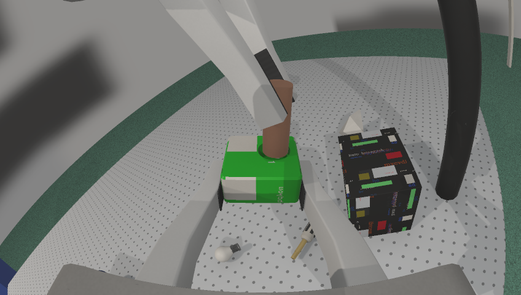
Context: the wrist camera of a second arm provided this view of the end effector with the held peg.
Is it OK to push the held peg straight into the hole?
Yes. It's lined up and straight, so guide it straight in.

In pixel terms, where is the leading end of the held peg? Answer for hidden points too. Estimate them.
(275, 150)

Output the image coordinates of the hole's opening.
(274, 150)

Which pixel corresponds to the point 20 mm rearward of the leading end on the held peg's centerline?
(276, 116)

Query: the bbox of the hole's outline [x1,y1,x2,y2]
[257, 141, 290, 160]

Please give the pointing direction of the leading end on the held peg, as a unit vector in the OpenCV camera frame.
[0.00, 0.80, 0.59]

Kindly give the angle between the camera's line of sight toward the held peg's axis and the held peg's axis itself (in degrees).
54

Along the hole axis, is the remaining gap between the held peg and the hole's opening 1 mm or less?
Yes

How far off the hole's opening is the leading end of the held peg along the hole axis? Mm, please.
0.2 mm

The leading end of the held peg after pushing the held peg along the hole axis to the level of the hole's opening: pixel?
(275, 150)
